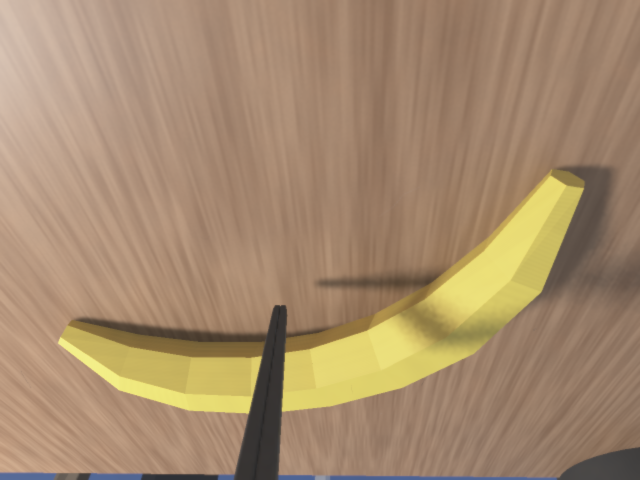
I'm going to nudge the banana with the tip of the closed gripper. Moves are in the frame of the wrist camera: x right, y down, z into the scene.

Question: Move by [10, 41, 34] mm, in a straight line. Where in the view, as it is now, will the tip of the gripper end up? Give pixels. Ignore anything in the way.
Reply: [311, 388]

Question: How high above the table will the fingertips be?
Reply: 11 mm

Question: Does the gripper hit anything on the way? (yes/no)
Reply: yes
